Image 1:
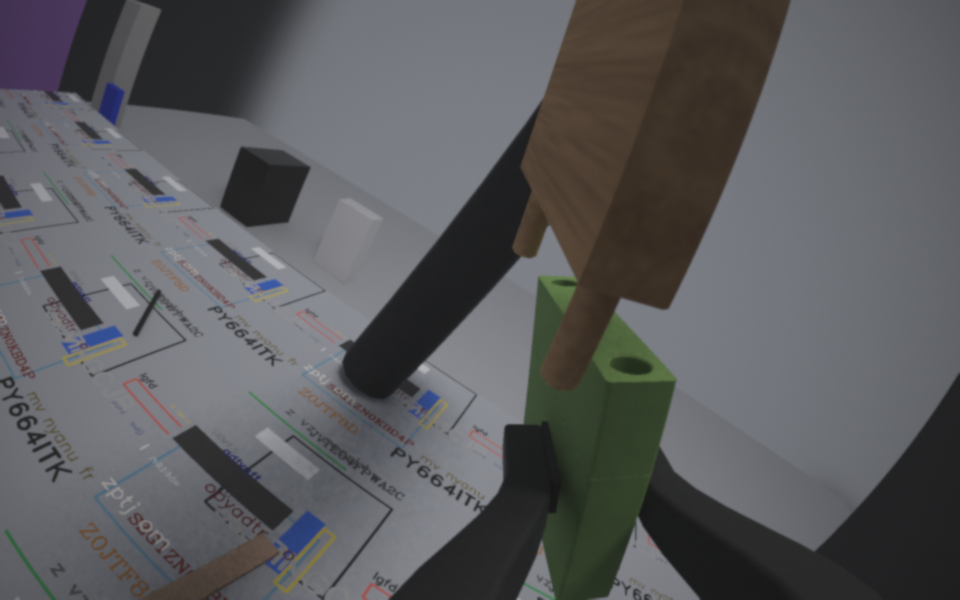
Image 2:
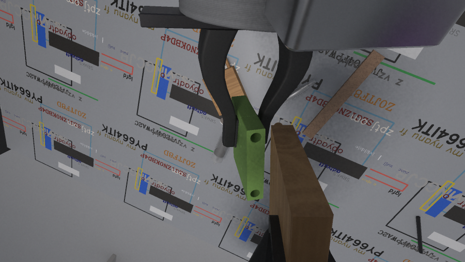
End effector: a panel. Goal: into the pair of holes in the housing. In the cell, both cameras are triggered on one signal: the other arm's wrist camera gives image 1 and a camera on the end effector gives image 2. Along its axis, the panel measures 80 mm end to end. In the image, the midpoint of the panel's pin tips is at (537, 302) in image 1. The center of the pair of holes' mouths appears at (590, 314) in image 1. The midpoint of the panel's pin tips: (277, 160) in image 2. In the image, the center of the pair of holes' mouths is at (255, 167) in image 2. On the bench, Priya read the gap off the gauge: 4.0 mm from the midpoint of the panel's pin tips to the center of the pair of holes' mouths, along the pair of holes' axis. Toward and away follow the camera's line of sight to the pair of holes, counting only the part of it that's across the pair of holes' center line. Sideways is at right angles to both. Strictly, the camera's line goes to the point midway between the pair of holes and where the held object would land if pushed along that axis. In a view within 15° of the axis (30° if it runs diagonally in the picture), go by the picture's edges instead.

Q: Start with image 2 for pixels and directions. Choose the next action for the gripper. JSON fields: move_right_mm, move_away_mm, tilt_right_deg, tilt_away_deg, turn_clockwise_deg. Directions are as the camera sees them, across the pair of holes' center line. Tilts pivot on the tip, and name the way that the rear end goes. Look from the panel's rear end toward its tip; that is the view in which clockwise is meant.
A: {"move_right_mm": -12.9, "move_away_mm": 1.6, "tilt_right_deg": 9, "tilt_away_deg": 14, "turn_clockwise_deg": -1}
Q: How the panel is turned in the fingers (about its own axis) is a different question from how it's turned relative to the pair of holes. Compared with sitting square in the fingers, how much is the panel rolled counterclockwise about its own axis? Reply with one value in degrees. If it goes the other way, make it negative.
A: 0.0
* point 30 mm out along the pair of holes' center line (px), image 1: (608, 144)
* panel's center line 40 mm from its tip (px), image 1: (627, 57)
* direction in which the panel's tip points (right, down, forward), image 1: [-0.29, 0.85, 0.44]
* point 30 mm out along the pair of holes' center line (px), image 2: (271, 205)
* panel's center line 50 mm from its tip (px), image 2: (289, 220)
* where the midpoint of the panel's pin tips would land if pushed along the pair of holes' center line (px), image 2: (274, 156)
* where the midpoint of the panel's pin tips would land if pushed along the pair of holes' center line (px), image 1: (534, 325)
